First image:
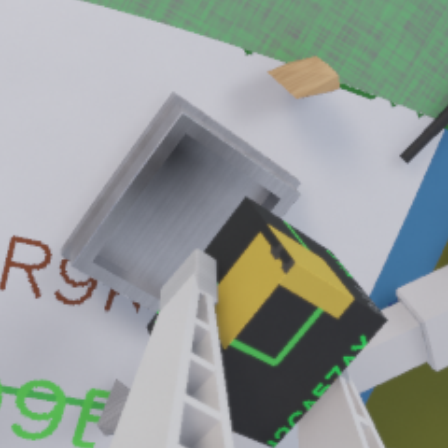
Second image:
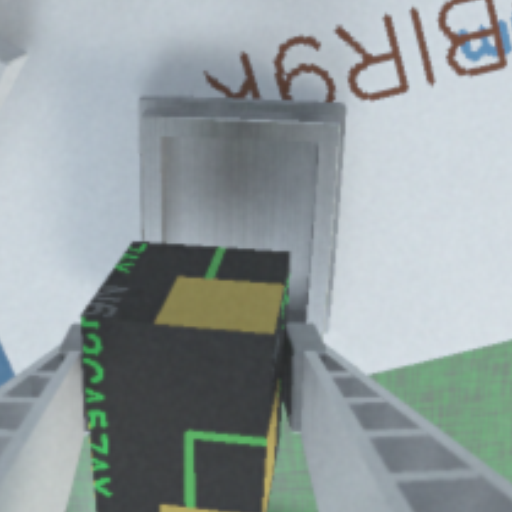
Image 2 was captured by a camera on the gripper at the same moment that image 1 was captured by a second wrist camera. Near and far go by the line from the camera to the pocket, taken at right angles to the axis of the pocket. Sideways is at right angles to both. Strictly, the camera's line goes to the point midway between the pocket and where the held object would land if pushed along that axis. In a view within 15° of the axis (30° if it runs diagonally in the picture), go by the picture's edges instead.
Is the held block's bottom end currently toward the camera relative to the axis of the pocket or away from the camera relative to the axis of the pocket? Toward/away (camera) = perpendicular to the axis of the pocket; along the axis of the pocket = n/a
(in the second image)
Away
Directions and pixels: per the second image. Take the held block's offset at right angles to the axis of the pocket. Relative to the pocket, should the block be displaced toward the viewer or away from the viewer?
Toward the viewer
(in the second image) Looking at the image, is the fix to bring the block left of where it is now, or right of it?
The fix is to bring it right.
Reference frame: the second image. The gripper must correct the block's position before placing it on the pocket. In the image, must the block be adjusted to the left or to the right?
To the right
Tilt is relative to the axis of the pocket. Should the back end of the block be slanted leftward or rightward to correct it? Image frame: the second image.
It should be slanted rightward.
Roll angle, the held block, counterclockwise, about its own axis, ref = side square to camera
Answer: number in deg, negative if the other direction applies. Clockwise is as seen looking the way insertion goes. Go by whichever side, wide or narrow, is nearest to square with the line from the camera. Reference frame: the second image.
16.6
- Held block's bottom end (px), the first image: (240, 288)
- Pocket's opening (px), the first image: (186, 229)
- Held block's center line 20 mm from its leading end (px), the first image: (266, 334)
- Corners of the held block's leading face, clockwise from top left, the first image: (245, 195), (331, 251), (234, 368), (146, 326)
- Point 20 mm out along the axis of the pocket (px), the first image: (199, 258)
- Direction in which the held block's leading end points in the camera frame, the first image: [-0.25, -0.55, 0.79]
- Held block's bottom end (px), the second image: (210, 343)
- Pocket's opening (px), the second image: (236, 234)
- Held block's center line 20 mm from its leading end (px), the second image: (190, 398)
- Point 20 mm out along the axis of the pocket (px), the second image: (232, 268)
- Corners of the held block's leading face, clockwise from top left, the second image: (133, 240), (291, 251), (280, 435), (139, 421)
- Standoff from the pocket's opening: 43.2 mm
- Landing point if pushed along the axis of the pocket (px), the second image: (223, 255)
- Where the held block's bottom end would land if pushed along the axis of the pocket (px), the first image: (205, 220)
